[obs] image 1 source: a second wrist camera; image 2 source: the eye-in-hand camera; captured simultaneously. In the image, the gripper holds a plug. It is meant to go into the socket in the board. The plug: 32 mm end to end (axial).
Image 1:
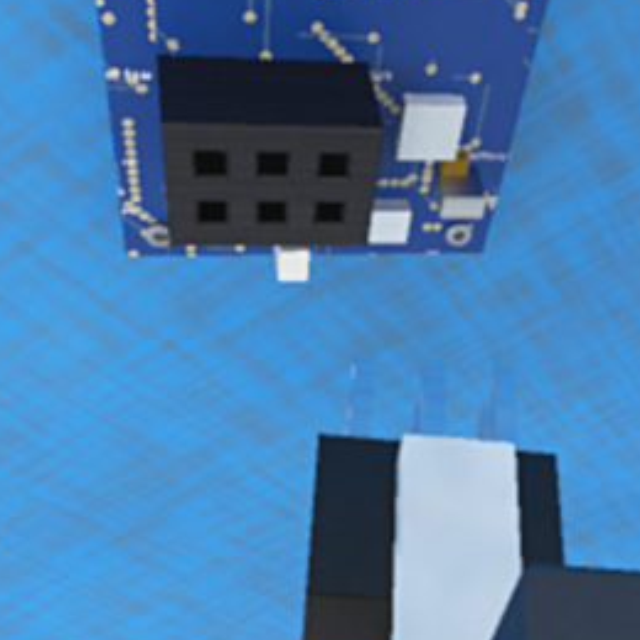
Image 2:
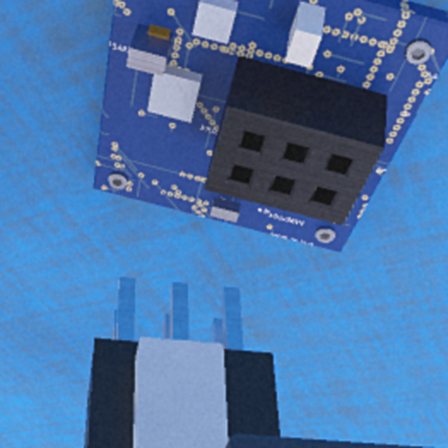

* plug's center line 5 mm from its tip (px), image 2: [175, 329]
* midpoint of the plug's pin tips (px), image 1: [428, 388]

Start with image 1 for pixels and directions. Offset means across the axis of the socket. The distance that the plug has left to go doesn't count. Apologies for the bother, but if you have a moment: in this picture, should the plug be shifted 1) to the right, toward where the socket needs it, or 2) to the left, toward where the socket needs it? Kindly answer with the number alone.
2

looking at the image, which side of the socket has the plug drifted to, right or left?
right
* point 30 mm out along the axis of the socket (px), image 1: [297, 360]
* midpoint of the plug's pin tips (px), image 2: [174, 303]
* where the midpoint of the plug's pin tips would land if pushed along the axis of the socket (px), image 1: [382, 190]
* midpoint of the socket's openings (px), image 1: [273, 191]
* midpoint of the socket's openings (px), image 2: [288, 171]

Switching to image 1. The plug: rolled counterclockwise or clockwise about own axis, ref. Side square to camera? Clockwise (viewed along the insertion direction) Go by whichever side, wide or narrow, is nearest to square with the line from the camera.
clockwise
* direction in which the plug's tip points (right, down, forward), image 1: [0.00, -0.84, 0.55]
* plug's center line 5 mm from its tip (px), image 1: [428, 422]

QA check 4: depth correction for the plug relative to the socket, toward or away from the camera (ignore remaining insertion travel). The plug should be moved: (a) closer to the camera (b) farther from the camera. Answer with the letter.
a

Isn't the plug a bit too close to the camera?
No

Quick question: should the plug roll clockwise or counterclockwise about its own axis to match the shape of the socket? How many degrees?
clockwise, 1°
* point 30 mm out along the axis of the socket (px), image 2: [270, 299]
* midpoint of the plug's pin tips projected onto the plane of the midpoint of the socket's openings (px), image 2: [209, 152]
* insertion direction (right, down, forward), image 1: [-0.19, -0.82, 0.55]

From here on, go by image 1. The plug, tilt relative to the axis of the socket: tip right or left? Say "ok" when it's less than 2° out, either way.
right

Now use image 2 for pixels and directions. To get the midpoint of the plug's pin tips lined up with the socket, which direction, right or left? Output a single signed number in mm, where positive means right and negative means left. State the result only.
14.8

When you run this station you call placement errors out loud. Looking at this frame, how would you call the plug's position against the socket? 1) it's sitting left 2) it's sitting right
1

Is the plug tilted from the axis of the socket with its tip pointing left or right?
left
